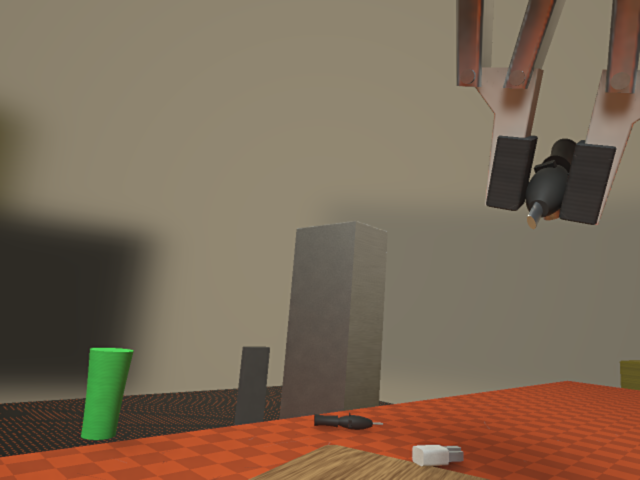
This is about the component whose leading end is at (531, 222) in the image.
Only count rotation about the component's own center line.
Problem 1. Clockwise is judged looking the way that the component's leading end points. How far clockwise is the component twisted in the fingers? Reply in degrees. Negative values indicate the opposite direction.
27
